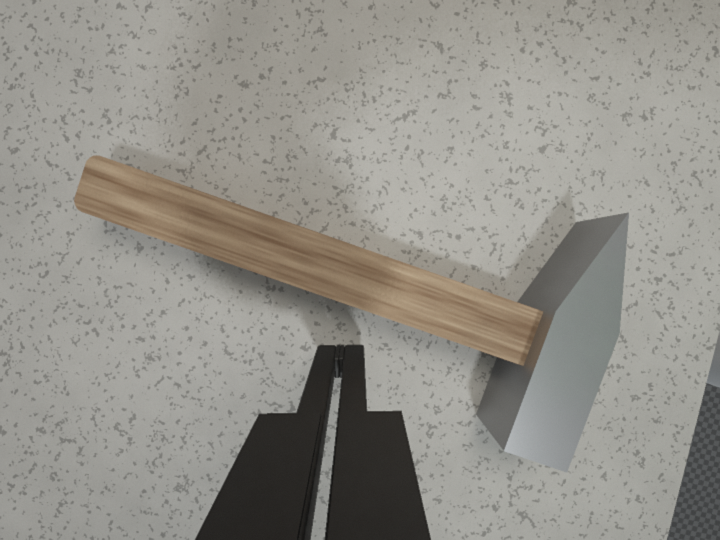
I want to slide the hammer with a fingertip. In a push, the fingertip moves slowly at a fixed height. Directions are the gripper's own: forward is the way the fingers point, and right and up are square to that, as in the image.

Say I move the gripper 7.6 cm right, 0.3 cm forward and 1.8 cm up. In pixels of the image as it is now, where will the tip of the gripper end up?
[487, 314]

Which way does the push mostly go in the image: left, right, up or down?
right

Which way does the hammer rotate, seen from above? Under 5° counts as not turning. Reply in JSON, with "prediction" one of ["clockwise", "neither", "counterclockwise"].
{"prediction": "clockwise"}
